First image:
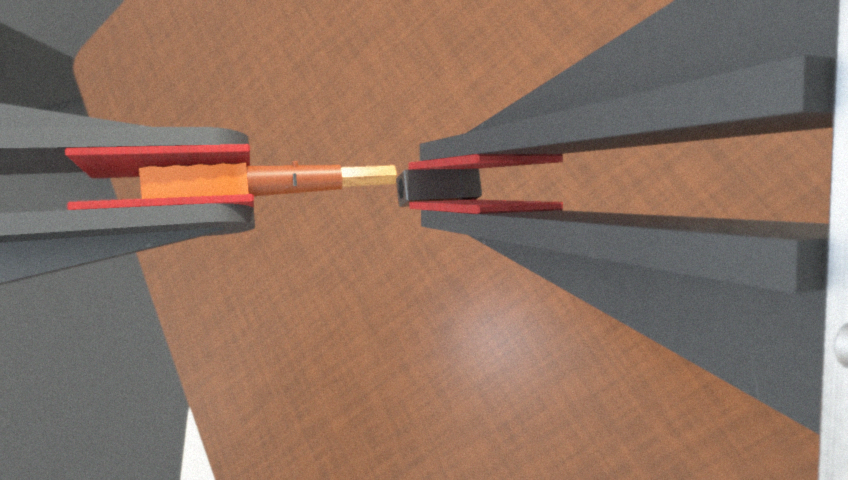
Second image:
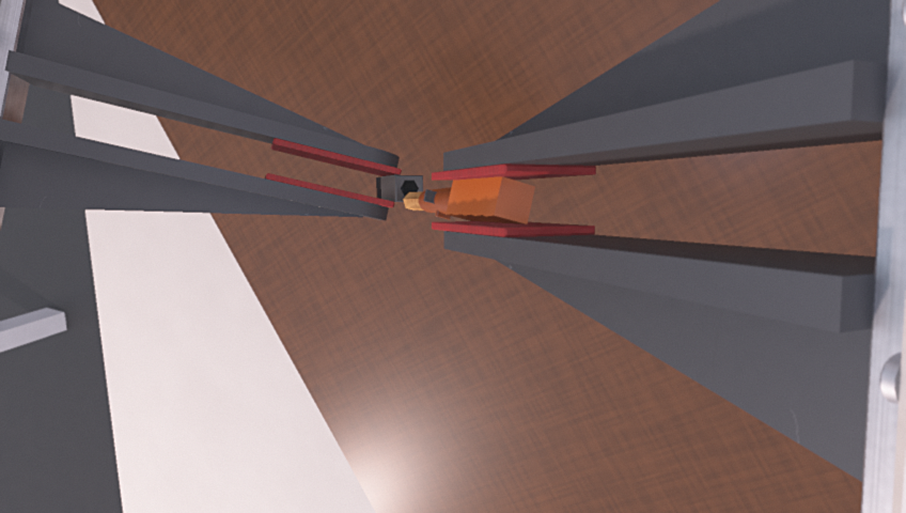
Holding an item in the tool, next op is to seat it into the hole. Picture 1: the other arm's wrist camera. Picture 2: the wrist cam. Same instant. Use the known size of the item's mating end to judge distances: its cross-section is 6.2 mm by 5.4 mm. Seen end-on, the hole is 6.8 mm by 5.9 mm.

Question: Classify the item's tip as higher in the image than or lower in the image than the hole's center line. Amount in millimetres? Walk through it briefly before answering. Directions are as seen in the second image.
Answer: Tip at [411, 201], hole at [409, 188]
Gap along the axis ≈ 1.6 mm
Pushed straight in, it lands at [409, 201]
Its miss has a component of 12.8 px toward the bottom of the picture
Scale that way ≈ 2.94 px/mm
Offset = 12.8 / 2.94 = 4.4 mm
=> Lower, 4.4 mm
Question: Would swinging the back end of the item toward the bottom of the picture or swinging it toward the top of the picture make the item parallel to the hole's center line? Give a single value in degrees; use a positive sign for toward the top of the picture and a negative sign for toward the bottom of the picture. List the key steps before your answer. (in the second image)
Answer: Tip at [411, 201]
50 mm back along its center line: [479, 200]
If it were straight, that would be at [473, 201]
The difference has a component of 0.1 px toward the bottom of the picture
At about 3.78 px/mm, that's 0.1 / 3.78 = 0.0 mm
Its back end leans asin(0.0 / 50) = 0° that way
=> 0
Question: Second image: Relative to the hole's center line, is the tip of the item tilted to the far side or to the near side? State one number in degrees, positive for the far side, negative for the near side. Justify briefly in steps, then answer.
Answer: If it were straight, the item would be seen about 19° from end-on
It's seen about 21° from end-on
Its back end leans 21 - 19 = 2° to the far side, so its tip points to the near side
=> -2
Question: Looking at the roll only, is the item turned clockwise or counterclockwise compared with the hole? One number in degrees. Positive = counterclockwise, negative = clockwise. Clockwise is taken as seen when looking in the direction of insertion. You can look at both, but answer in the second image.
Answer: -14
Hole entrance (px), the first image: [401, 188]
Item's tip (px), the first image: [394, 174]
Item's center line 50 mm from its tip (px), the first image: [216, 183]
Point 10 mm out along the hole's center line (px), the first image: [368, 190]
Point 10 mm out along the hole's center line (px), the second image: [419, 187]
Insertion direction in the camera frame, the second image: [-0.39, -0.08, 0.92]
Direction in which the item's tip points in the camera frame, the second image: [-0.43, -0.08, 0.90]
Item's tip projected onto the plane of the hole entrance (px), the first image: [399, 174]
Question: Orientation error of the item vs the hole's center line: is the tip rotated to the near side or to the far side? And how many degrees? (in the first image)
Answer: Near side, 2 deg
